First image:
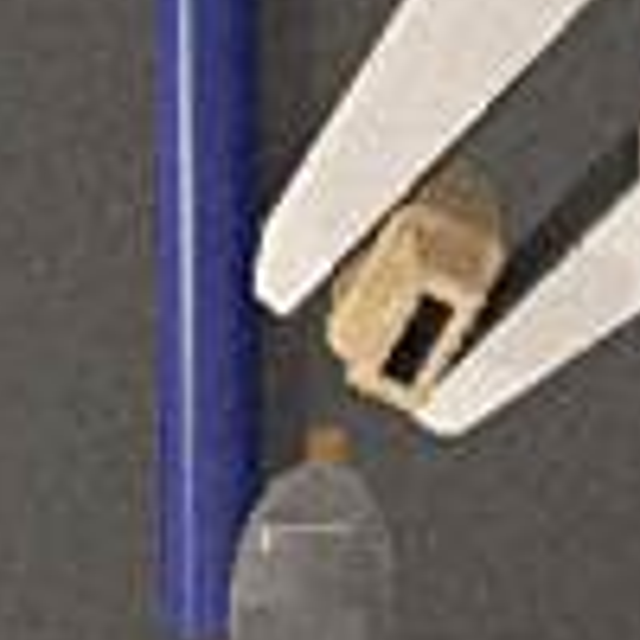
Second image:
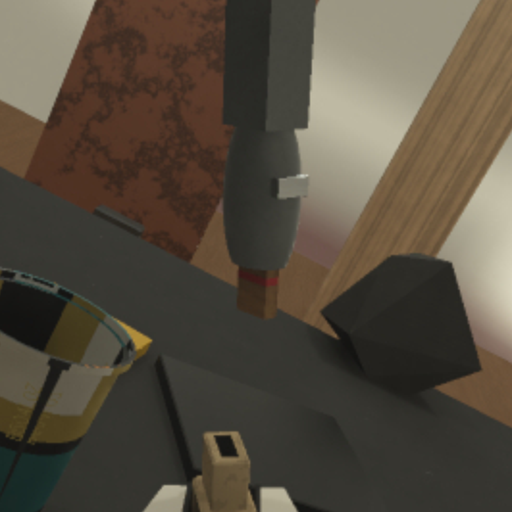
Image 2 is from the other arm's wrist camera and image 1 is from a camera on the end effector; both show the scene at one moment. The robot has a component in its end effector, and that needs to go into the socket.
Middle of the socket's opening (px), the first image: [417, 340]
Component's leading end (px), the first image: [328, 472]
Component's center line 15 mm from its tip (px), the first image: [314, 580]
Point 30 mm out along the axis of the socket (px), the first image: [423, 504]
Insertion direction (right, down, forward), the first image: [0.07, -0.46, 0.89]
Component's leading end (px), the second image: [256, 313]
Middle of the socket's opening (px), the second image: [226, 446]
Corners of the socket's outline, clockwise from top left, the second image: [213, 435], [230, 434], [239, 456], [221, 457]
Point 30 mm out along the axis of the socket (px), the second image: [235, 261]
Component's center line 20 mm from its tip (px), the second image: [262, 178]
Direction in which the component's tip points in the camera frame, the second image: [-0.02, 0.92, 0.39]
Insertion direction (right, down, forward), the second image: [-0.03, 0.88, 0.47]
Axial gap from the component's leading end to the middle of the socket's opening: 20.2 mm
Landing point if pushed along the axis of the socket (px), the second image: [249, 431]
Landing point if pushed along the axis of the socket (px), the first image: [331, 365]

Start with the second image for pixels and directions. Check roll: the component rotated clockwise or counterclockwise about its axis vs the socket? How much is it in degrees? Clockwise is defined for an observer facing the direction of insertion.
27° counterclockwise

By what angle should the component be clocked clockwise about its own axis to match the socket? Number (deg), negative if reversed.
27

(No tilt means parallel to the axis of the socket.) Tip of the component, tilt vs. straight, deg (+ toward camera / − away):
5°

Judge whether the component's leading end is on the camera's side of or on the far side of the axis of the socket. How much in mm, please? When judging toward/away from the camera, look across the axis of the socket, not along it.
5.3 mm to the far side

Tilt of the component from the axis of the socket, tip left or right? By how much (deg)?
1° right

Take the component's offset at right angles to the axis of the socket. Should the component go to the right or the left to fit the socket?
It should go to the left.

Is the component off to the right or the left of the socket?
It's off to the right.
